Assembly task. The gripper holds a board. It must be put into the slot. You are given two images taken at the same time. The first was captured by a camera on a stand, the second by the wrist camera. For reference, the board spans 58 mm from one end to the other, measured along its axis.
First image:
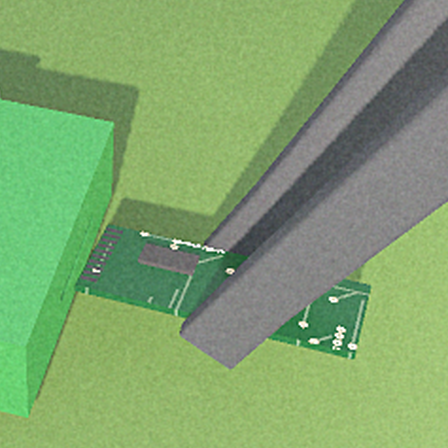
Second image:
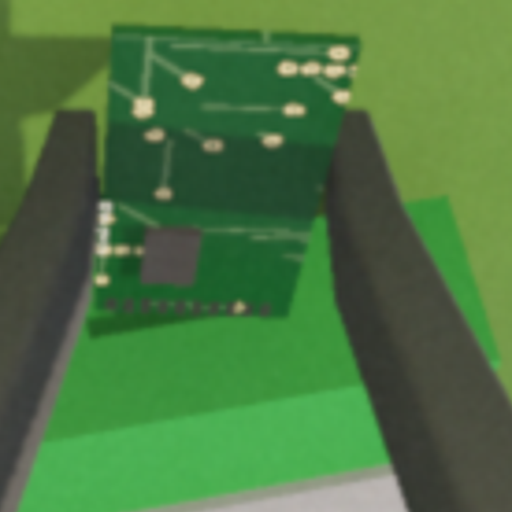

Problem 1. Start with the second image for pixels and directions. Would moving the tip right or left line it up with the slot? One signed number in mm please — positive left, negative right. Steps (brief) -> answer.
Tip at (191, 309), slot at (188, 310)
Gap along the axis ≈ 3.1 mm
Pushed straight in, it lands at (190, 321)
Its miss has a component of 2.8 px right
Scale that way ≈ 8.34 px/mm
Offset = 2.8 / 8.34 = 0.3 mm
So: 0.3
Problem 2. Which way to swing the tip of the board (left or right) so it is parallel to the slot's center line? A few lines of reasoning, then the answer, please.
Tip at (191, 309)
50 mm back along its center line: (229, 80)
If it were straight, that would be at (205, 71)
The difference has a component of 24.7 px right
At about 10.52 px/mm, that's 24.7 / 10.52 = 2.3 mm
Its rear end leans asin(2.3 / 50) = 3° that way, so its tip points left
So: Right
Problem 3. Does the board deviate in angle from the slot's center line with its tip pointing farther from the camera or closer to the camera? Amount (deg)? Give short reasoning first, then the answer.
If it were straight, the board would be seen about 27° from end-on
It's seen about 26° from end-on
Its rear end leans 27 - 26 = 1° closer to the camera, so its tip points farther from the camera
So: 1° farther
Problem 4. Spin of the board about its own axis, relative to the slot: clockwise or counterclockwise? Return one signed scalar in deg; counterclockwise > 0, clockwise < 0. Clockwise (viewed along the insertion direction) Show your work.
Across its tip, its midline runs from (94, 306) to (287, 313)
Matched to the slot, that would run from (95, 324) to (284, 295)
So it's rolled about 12° clockwise
So: -12
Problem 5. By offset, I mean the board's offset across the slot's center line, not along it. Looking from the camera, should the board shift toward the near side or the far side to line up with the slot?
Far side
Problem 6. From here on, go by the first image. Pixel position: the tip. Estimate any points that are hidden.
(91, 256)
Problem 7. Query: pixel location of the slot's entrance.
(77, 257)
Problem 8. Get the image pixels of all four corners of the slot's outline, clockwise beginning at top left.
(93, 212), (92, 221), (60, 305), (60, 295)
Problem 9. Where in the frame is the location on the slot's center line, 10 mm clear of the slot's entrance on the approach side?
(122, 267)
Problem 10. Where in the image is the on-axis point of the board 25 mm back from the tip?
(206, 283)
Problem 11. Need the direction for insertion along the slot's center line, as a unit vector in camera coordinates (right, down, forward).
[-0.96, -0.20, 0.21]
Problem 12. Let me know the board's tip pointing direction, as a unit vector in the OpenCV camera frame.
[-0.94, -0.21, 0.25]
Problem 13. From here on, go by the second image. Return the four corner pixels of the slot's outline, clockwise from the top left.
(85, 316), (284, 282), (290, 304), (89, 339)
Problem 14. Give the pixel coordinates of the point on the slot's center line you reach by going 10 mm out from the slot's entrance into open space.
(190, 271)
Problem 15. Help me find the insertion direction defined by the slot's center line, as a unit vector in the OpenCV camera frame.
[-0.04, 0.51, 0.86]
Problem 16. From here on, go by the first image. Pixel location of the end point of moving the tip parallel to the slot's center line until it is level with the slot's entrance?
(77, 253)
